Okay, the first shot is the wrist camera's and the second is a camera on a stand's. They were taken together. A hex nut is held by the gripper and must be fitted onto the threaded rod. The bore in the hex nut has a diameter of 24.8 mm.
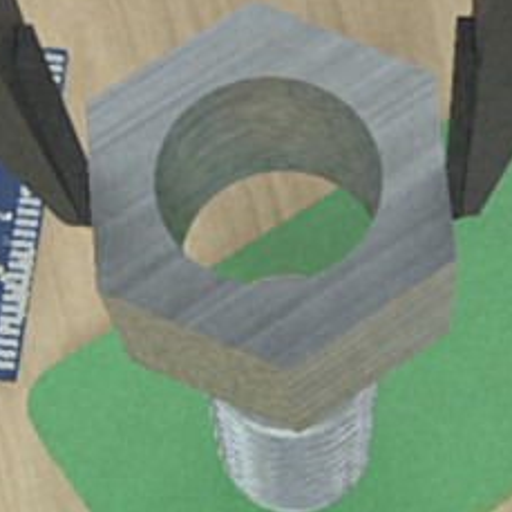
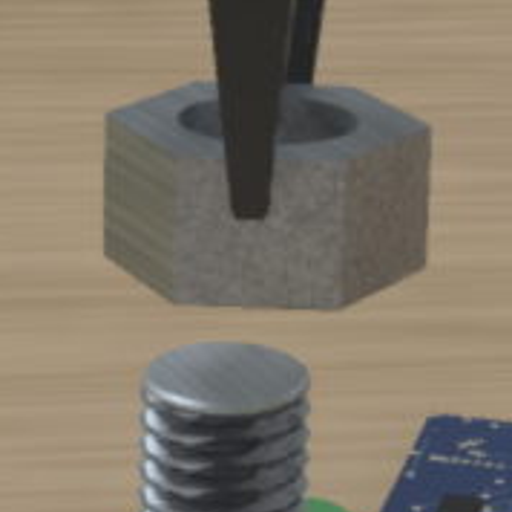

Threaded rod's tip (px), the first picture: (289, 352)
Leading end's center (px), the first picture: (282, 263)
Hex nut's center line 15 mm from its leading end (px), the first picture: (272, 203)
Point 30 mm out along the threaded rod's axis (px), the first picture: (284, 248)
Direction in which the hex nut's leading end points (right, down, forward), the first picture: [-0.03, 0.24, 0.97]
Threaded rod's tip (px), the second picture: (226, 371)
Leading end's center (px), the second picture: (264, 263)
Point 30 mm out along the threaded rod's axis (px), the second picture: (230, 166)
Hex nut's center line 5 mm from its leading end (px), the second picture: (265, 228)
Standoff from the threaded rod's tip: 16 mm
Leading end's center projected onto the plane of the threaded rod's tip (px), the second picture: (262, 372)
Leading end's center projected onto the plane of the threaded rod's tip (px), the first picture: (285, 317)
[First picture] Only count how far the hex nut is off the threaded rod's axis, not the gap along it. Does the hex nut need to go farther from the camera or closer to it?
Closer to the camera, by 5 mm.
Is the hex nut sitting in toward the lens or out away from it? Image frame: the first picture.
out
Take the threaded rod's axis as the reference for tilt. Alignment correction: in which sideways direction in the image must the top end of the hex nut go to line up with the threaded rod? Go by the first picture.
Right
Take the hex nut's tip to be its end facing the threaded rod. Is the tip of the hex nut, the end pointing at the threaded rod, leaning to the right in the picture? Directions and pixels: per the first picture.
Yes
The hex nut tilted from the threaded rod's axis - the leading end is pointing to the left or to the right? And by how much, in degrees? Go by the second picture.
0°
